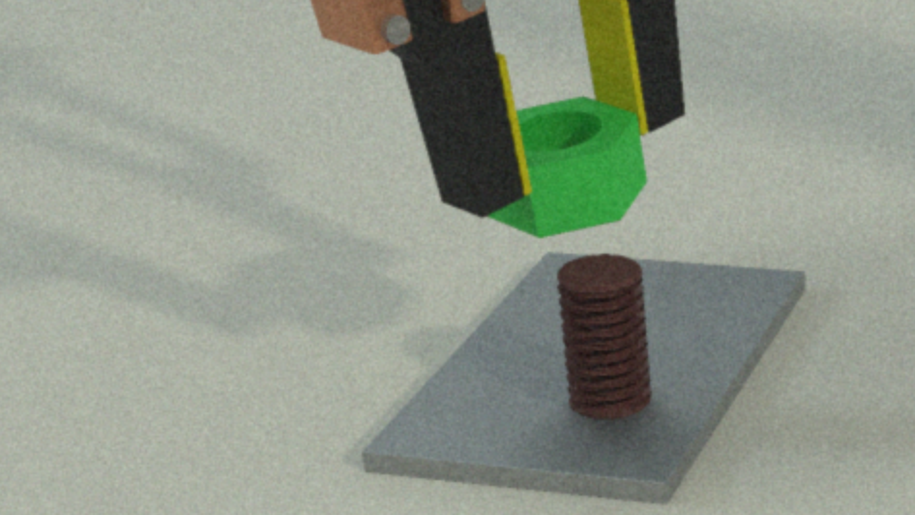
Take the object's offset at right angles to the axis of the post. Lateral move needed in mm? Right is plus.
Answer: 4.5 mm
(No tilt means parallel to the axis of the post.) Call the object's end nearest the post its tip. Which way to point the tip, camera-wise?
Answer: Toward the camera.
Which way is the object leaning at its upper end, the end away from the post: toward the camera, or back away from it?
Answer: Toward the camera
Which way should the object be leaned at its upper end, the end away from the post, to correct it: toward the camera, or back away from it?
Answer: Back away from it
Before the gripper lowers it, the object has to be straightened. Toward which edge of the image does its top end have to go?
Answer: Right
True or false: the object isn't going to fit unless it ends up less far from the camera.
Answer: True
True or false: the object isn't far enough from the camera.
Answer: False
